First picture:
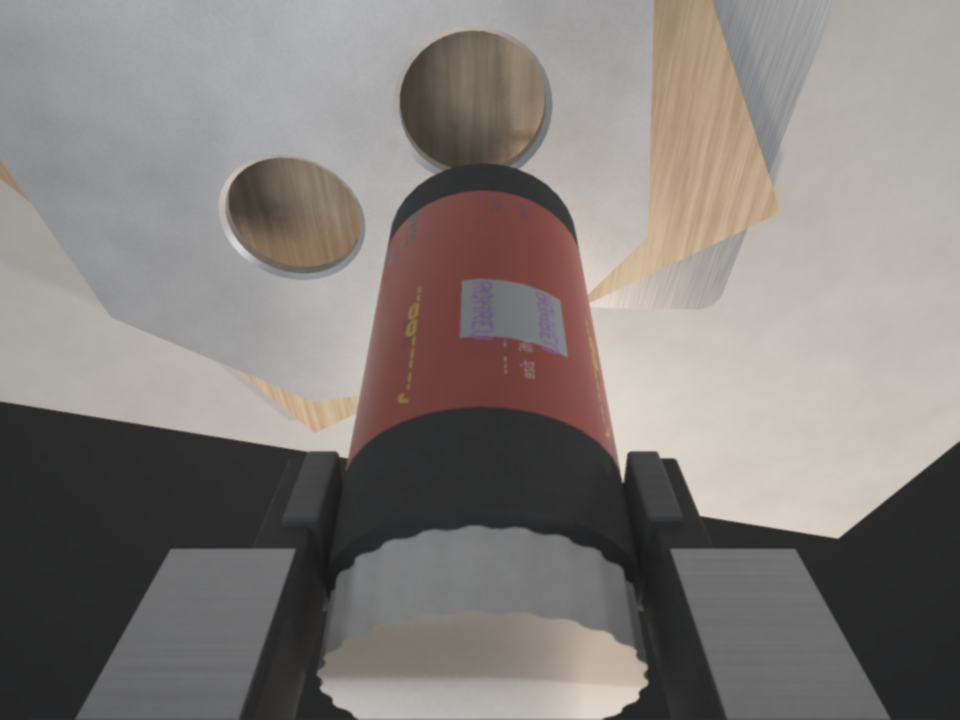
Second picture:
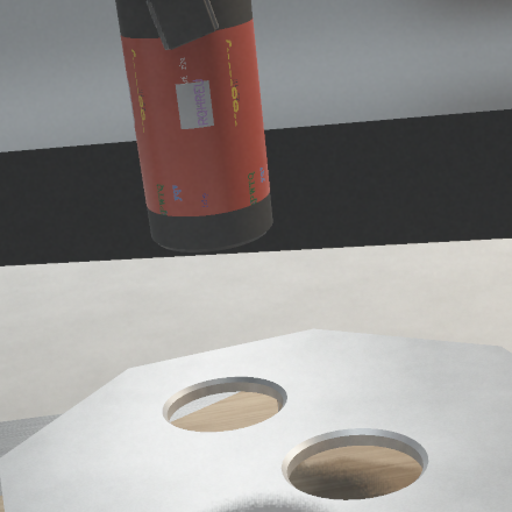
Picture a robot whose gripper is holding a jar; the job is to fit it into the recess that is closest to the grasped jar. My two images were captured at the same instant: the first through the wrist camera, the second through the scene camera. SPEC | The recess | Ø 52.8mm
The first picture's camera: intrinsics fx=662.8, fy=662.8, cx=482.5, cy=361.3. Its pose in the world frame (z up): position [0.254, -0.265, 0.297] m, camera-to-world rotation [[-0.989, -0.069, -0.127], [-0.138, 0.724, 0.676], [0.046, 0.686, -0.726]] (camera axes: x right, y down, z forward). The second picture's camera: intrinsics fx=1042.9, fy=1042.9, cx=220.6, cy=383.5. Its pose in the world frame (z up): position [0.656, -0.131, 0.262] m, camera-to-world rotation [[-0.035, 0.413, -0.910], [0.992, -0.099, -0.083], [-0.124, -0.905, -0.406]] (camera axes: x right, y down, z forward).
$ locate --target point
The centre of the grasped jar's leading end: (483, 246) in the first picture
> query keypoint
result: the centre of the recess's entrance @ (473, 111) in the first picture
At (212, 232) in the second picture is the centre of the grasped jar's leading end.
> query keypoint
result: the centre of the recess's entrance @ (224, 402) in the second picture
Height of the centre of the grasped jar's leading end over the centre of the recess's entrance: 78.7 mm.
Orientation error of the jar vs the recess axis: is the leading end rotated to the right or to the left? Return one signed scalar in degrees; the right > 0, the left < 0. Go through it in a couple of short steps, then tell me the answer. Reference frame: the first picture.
Leading end at (483, 246)
50 mm back along its center line: (483, 373)
If it were straight, that would be at (493, 372)
The difference has a component of 10.4 px to the left
At about 4.54 px/mm, that's 10.4 / 4.54 = 2.3 mm
Its back end leans asin(2.3 / 50) = 3° that way, so its leading end points to the right
Answer: 3
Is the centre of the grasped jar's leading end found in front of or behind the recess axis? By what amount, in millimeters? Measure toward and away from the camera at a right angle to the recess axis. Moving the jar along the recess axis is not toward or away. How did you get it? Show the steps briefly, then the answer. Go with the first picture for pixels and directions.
The first picture: leading end at (483, 246), recess at (473, 111)
The second picture: leading end at (212, 232), recess at (224, 402)
Let g be the gap along the axis, d the offset away from the first picture's camera, and s the offset to the right in the first picture
s ≈ -0.4 mm
In the first picture it looks 34.8 mm out along the axis: 0.39 g + 0.92 d = 34.8
In the second picture it looks 71.4 mm out along the axis: 0.91 g + 0.05 d + 0.42 s = 71.4
Solving: g = 78.4 mm, d = 4.6 mm
Answer: Behind, 4.6 mm
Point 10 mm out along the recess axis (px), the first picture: (474, 123)
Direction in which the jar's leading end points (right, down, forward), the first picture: [0.00, -0.69, 0.72]
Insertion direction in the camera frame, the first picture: [-0.05, -0.69, 0.73]
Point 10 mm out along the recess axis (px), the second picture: (221, 382)
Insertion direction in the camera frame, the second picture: [0.12, 0.91, 0.41]
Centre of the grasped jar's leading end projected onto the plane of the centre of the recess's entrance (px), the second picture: (234, 401)
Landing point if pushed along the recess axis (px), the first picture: (473, 124)
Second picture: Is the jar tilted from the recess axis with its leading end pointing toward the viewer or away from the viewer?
Away
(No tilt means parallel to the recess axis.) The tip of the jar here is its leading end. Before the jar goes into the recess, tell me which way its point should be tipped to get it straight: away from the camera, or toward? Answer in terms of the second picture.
Toward
